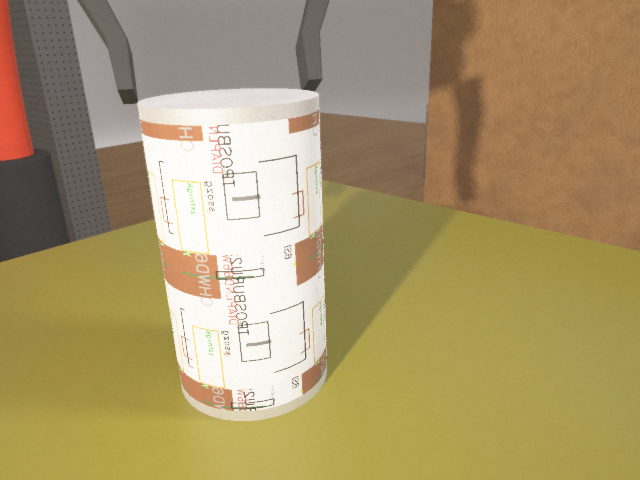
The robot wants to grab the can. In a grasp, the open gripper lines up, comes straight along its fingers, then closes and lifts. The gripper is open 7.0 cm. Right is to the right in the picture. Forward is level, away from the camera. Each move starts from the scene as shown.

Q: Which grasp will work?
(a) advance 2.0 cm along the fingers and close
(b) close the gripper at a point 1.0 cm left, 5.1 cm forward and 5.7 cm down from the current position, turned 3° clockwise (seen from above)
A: (a)
